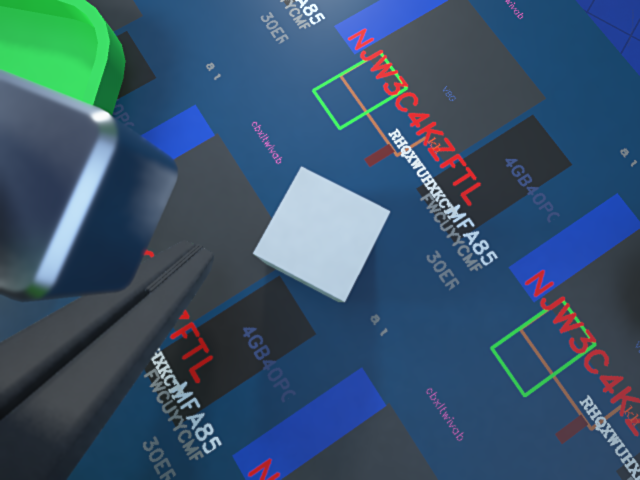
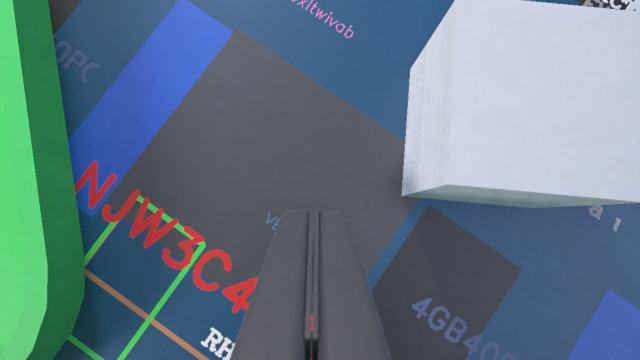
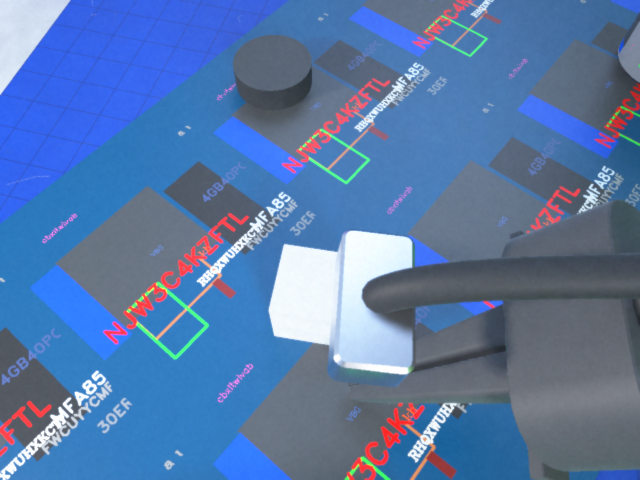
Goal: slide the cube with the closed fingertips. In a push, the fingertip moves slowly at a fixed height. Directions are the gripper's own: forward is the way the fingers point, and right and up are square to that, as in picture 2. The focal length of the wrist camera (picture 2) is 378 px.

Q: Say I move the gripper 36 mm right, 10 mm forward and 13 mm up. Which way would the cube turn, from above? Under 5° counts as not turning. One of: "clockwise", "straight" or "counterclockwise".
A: counterclockwise

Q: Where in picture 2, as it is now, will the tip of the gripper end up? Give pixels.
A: [446, 168]

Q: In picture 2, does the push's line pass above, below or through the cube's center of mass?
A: Below it
